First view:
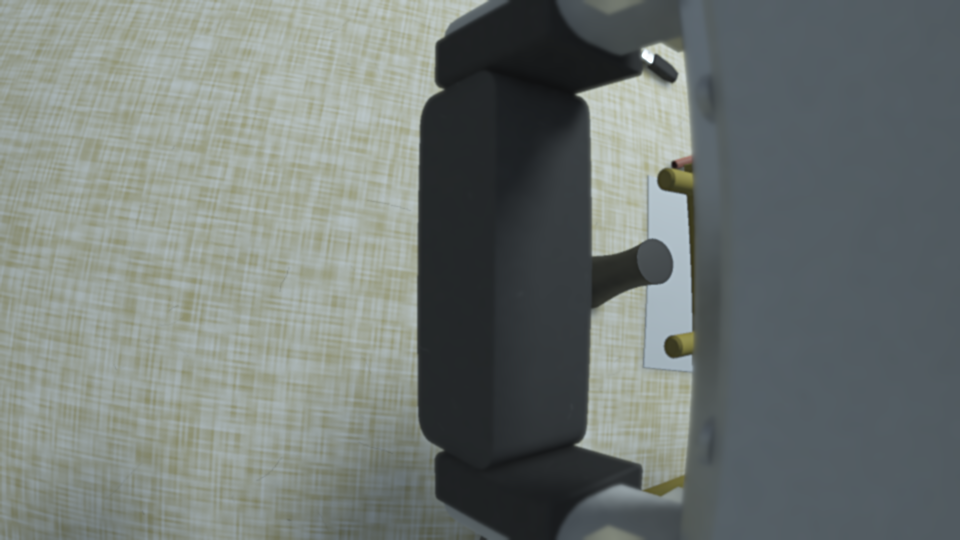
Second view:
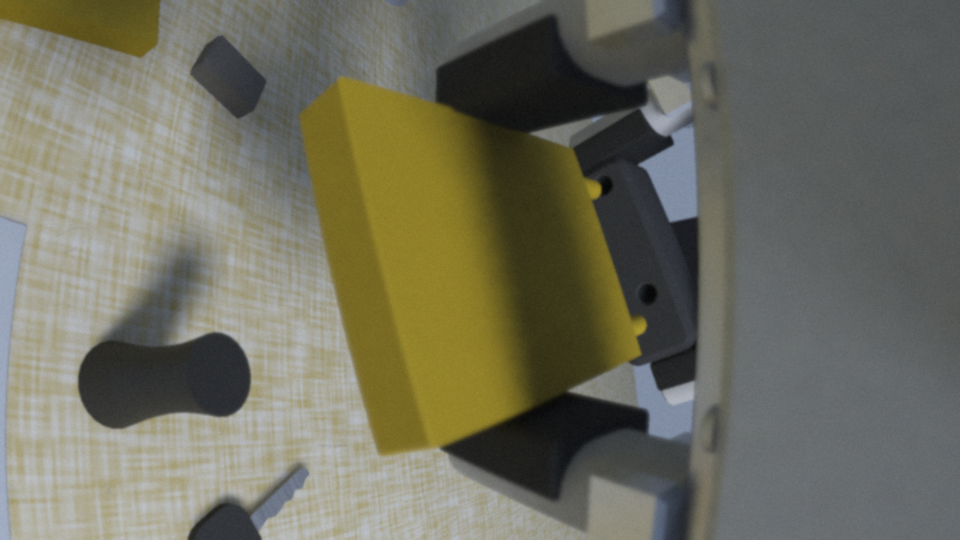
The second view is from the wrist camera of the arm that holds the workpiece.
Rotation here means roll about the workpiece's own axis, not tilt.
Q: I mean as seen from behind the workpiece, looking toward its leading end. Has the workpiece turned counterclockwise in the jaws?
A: Yes
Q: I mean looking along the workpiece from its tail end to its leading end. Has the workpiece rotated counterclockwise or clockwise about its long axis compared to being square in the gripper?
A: Counterclockwise
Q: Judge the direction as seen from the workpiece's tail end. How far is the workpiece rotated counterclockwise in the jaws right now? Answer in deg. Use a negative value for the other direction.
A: 19
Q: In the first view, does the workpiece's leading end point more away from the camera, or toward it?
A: Toward
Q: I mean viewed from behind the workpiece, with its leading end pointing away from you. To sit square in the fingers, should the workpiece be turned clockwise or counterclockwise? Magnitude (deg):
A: 19° clockwise
